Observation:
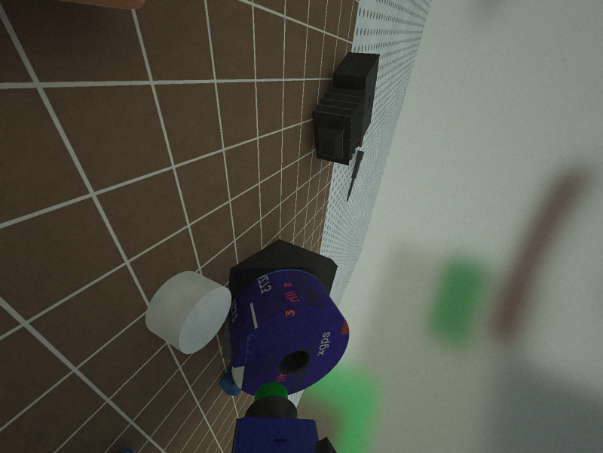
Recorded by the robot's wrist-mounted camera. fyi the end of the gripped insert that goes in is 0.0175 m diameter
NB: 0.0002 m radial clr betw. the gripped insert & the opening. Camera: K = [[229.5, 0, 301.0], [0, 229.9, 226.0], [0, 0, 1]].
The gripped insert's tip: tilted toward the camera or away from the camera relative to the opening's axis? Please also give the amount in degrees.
away, 15°
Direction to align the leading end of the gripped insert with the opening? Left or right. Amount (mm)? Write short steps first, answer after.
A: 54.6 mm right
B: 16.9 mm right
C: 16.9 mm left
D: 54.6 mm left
Tip at (271, 395), opening at (294, 363)
Gap along the axis ≈ 12.0 mm
Pushed straight in, it lands at (266, 373)
Its miss has a component of 30.2 px left
Scale that way ≈ 1.79 px/mm
Offset = 30.2 / 1.79 = 16.9 mm
Final answer: B
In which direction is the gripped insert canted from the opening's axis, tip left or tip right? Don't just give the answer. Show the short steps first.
Tip at (271, 395)
20 mm back along its center line: (271, 437)
If it were straight, that would be at (280, 440)
The difference has a component of 8.2 px left
At about 2.41 px/mm, that's 8.2 / 2.41 = 3.4 mm
Its tail end leans asin(3.4 / 20) = 10° that way, so its tip points right
Final answer: right
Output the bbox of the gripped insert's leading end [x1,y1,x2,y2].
[255, 382, 286, 408]
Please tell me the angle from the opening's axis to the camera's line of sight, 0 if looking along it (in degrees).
57°
